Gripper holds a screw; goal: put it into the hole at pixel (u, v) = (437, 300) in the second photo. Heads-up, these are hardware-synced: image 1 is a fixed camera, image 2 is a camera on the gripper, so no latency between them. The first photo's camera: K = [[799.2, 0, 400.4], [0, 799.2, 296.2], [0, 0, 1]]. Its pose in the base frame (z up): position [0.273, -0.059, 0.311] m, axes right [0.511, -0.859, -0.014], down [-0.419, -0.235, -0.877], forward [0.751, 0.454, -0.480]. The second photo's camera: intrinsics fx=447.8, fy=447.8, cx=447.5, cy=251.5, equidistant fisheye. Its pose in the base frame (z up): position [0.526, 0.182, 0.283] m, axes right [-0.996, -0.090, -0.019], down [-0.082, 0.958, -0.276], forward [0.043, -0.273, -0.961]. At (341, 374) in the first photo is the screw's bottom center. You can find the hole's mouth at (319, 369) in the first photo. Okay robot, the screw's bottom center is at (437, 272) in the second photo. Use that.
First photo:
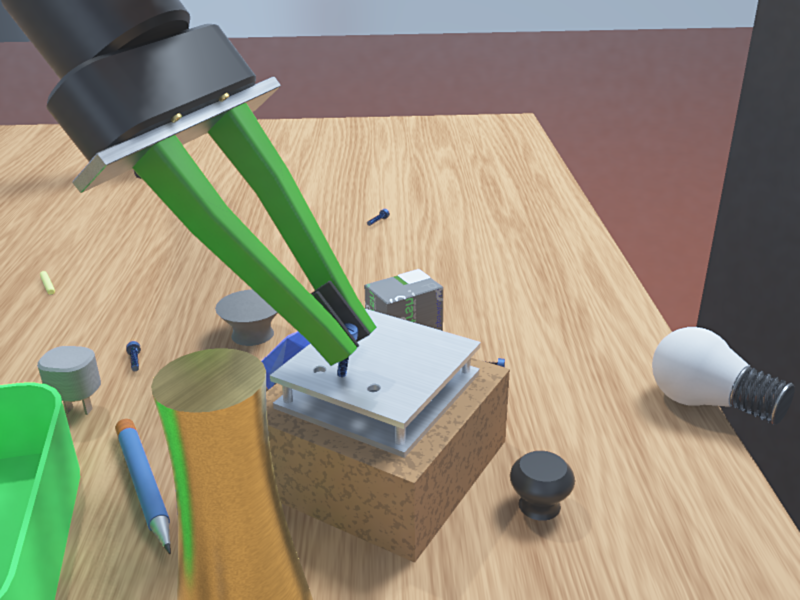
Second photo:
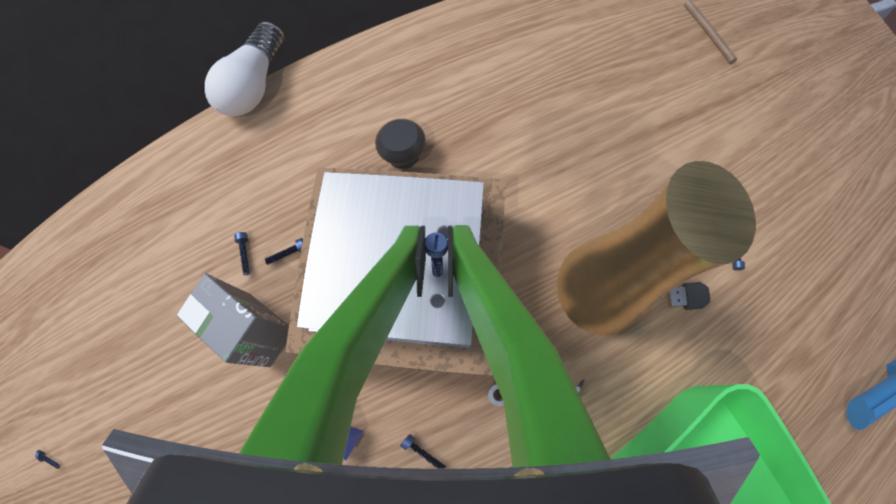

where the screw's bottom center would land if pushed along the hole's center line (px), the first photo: (341, 375)
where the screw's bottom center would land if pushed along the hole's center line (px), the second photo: (437, 272)
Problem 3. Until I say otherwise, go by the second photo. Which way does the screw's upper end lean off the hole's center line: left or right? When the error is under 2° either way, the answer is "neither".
neither
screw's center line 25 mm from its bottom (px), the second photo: (436, 246)
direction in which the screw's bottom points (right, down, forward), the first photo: [-0.15, 0.81, 0.56]
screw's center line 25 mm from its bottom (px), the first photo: (347, 334)
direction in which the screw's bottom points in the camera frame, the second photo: [0.00, 0.46, 0.89]
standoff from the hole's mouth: 0.6 mm
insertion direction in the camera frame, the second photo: [0.02, 0.28, 0.96]
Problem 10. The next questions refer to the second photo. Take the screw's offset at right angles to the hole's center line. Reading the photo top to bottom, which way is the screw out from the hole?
Toward the top
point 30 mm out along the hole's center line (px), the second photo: (434, 287)
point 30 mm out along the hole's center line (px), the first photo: (315, 317)
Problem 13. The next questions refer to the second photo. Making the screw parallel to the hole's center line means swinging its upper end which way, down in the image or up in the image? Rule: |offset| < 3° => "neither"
down
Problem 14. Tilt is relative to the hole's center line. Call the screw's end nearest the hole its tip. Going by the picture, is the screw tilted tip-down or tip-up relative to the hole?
tip-down
